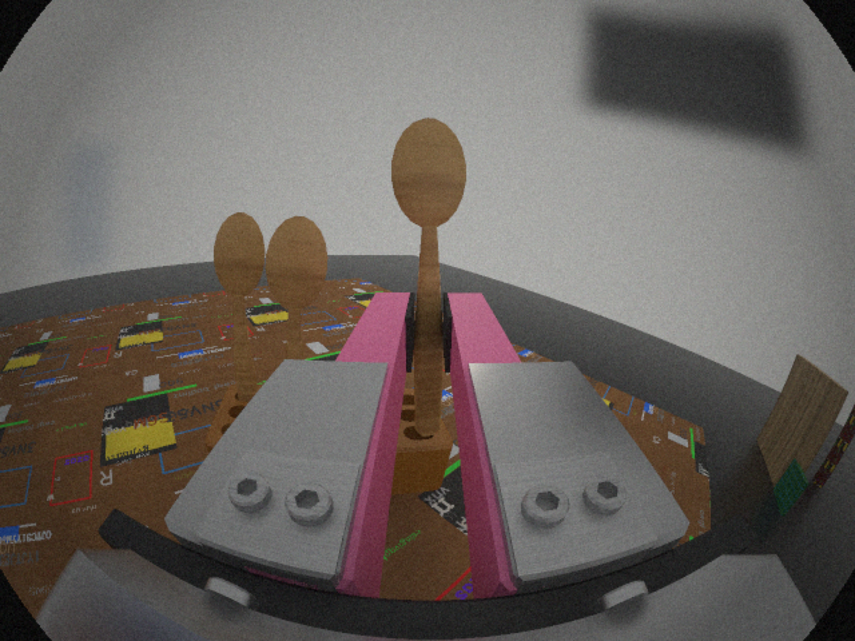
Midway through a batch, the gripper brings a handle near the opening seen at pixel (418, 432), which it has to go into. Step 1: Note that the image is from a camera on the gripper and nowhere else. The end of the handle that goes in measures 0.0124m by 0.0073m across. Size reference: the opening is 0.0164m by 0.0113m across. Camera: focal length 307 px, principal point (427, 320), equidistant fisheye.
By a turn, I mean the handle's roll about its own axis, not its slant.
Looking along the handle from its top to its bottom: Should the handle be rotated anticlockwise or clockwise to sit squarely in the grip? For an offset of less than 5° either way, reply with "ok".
clockwise
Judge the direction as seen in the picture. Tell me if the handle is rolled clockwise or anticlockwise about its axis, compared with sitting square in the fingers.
anticlockwise
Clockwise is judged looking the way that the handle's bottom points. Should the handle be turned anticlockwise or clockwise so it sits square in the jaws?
clockwise
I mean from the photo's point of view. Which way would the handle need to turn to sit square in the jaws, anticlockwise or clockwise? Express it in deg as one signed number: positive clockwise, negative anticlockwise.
+13.4
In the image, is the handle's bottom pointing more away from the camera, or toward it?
away
